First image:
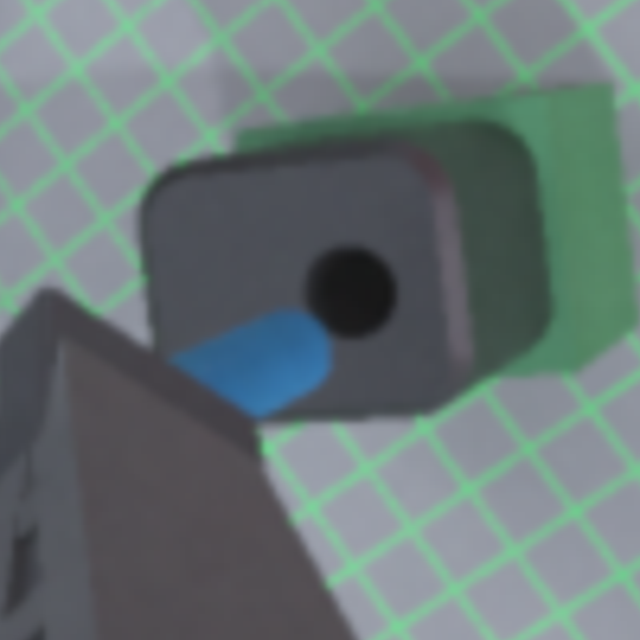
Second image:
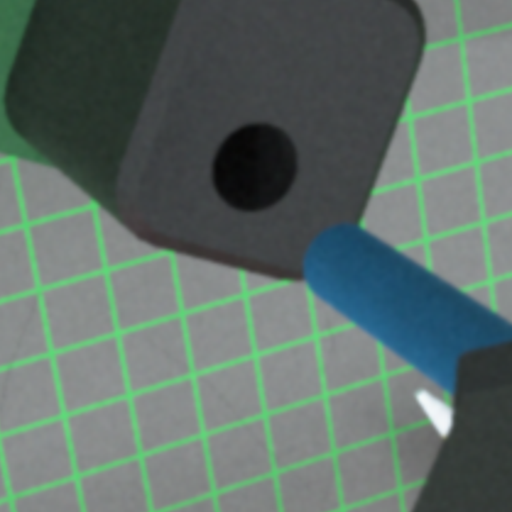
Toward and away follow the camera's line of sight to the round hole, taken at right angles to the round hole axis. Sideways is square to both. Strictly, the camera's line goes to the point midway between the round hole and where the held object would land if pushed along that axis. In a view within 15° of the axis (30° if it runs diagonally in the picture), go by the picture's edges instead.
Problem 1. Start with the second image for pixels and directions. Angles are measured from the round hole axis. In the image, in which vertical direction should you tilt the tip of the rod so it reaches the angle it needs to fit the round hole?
Up
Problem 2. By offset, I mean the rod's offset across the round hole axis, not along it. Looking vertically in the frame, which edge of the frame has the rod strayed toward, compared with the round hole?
The bottom edge
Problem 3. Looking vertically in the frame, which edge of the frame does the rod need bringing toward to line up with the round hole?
The top edge
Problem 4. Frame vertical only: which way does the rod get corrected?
Toward the top
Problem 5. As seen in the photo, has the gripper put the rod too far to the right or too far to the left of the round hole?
It has put it too far to the left.
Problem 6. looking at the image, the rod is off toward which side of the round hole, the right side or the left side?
the left side
